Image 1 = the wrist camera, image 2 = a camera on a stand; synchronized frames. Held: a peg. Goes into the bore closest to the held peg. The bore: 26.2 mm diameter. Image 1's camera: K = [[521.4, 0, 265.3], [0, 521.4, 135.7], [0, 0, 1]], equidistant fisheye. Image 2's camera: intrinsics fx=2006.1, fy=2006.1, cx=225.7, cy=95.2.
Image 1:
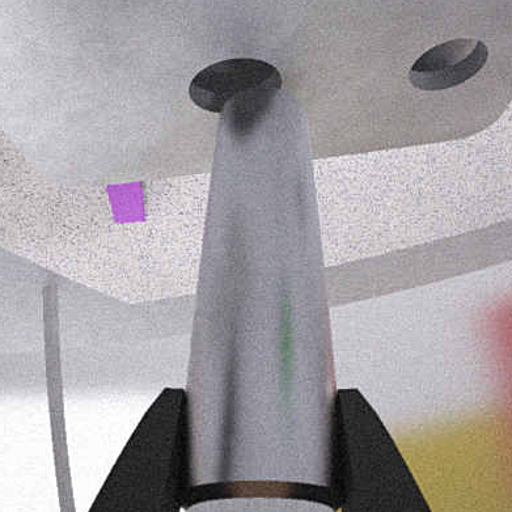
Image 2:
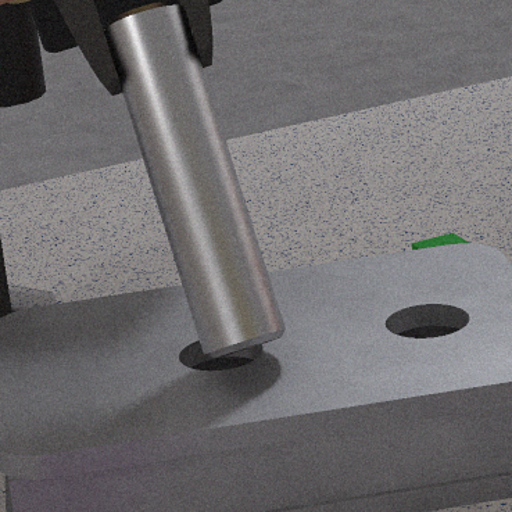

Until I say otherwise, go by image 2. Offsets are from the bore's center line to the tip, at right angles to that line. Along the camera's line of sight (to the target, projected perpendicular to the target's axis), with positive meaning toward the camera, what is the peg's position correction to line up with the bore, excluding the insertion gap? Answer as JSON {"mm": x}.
{"mm": -10.9}

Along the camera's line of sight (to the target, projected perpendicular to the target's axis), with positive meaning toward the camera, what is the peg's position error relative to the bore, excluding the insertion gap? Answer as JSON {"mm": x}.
{"mm": 10.9}

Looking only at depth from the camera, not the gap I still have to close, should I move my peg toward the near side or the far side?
Toward the far side.

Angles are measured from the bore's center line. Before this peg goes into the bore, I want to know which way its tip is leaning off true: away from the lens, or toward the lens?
Toward the lens

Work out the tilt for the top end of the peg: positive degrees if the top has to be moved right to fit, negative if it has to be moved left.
+11°

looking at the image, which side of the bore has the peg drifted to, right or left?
right
